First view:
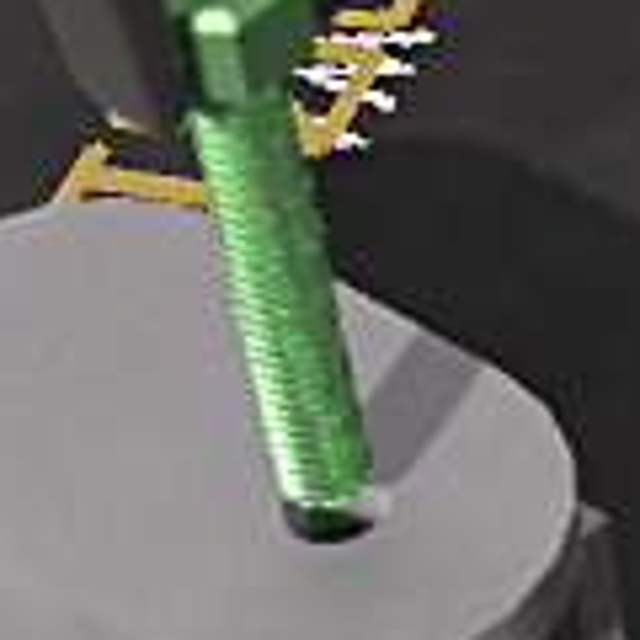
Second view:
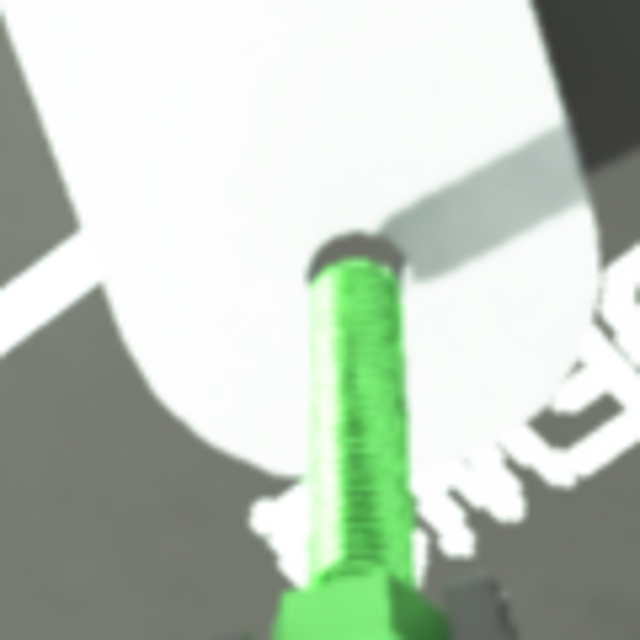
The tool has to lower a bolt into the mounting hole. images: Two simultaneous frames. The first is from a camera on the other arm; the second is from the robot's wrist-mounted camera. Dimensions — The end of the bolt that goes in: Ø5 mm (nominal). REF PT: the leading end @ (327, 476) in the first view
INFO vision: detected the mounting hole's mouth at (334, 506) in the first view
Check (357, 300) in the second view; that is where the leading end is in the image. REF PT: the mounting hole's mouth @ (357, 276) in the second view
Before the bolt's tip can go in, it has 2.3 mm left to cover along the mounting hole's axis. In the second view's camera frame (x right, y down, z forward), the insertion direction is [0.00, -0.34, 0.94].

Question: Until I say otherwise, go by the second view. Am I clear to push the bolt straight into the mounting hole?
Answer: Yes. It's lined up and straight, so slide it straight in.
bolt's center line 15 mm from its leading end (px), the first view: (276, 260)
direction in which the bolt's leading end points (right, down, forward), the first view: [0.07, 0.70, 0.71]
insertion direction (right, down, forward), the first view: [0.06, 0.70, 0.71]
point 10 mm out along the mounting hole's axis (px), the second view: (359, 384)
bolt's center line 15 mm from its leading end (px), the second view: (359, 471)
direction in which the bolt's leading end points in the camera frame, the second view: [0.00, -0.33, 0.94]
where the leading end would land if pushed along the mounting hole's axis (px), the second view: (357, 277)
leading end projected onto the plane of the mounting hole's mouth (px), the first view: (334, 506)
